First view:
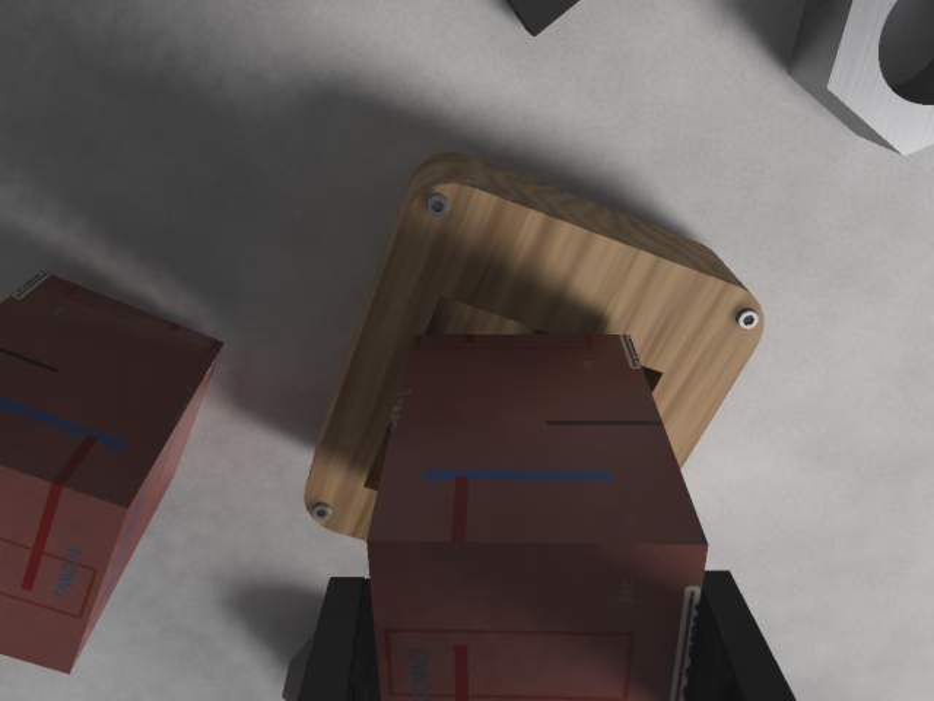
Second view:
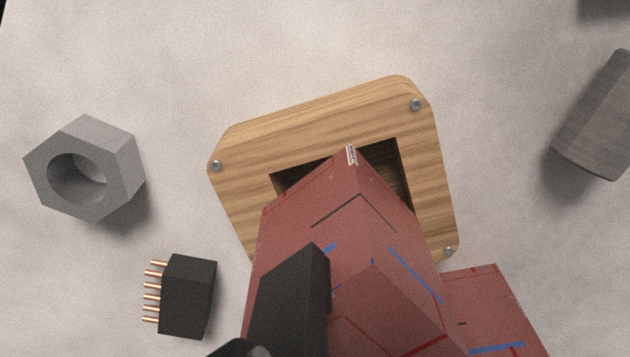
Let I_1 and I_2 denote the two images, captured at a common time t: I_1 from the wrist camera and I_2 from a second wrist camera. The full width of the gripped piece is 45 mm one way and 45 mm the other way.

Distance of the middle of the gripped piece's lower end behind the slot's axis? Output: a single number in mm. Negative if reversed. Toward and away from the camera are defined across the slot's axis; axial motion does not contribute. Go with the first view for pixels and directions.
-2
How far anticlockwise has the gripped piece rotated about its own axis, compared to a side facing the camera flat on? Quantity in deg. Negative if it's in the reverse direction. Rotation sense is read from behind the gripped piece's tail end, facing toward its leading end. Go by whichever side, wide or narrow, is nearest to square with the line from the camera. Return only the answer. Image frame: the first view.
-4
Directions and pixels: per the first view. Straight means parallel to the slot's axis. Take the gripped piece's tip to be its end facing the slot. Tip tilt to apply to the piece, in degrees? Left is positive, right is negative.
+3°
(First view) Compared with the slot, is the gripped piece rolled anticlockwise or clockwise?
anticlockwise
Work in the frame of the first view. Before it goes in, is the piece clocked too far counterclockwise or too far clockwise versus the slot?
counterclockwise
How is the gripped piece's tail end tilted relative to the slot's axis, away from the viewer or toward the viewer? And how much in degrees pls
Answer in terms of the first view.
1° toward
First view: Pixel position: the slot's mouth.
(507, 432)
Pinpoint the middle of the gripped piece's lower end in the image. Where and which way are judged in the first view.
(518, 427)
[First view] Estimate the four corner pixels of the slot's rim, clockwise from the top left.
(440, 295), (663, 372), (565, 547), (363, 486)
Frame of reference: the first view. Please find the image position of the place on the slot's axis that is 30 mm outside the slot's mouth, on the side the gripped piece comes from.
(518, 518)
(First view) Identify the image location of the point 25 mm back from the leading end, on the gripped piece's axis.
(522, 496)
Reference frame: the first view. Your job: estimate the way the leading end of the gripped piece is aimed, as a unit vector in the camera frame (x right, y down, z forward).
[0.04, -0.44, 0.90]
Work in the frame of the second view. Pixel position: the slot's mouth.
(348, 209)
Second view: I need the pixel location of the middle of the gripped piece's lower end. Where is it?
(340, 213)
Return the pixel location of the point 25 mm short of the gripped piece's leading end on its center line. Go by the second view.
(345, 253)
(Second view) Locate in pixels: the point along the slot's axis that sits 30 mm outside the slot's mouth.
(354, 255)
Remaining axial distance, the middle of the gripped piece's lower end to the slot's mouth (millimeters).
2 mm
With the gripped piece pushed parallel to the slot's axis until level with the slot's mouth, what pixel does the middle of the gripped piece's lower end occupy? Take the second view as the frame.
(340, 210)
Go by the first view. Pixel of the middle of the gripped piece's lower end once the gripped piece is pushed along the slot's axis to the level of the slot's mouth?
(517, 421)
